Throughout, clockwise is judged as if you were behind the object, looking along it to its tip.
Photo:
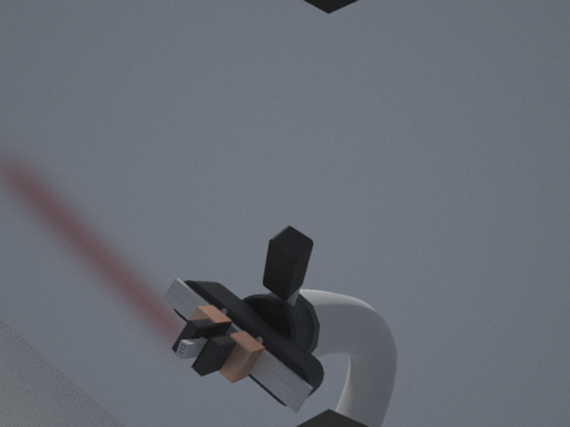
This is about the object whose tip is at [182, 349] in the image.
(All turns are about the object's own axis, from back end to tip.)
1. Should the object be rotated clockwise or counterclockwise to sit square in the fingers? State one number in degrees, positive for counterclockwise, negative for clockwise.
16
